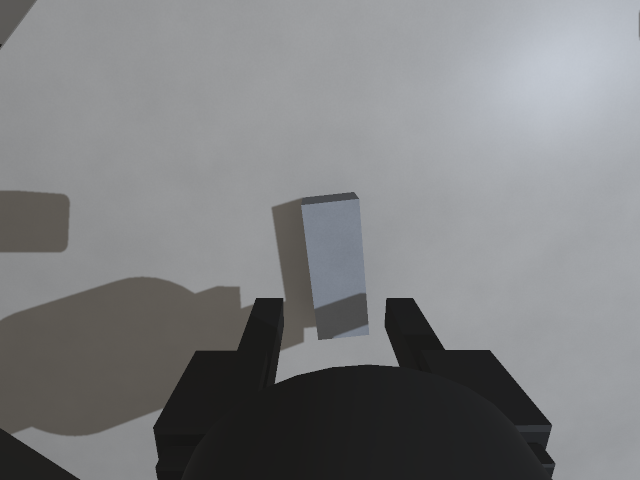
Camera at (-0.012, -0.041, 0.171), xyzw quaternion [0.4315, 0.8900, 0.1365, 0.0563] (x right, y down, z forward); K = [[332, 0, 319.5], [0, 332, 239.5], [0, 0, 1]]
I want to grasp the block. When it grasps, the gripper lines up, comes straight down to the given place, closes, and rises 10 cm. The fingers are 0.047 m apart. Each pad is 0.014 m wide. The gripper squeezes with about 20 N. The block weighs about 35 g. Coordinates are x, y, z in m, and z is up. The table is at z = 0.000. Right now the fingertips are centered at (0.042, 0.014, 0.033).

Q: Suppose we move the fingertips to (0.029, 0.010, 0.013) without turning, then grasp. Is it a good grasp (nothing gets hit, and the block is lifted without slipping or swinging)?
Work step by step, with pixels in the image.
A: Open fingertips: (296, 270) and (388, 270)
Their height above the table: 0.013 m
Way in: clear.
The fingers overlap it by 0.008 m from their tips.
Width at the pads: 0.027 m
Once gripped, the pads press on it about 5° from head-on.
Weight: about 35 g
Center of mass: (336, 266), 0.002 m horizontally from the middle of where it's gripped
The pads can hold that.
Answer: Yes.

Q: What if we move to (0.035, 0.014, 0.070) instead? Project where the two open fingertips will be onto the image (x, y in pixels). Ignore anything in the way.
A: (286, 349) and (419, 349)
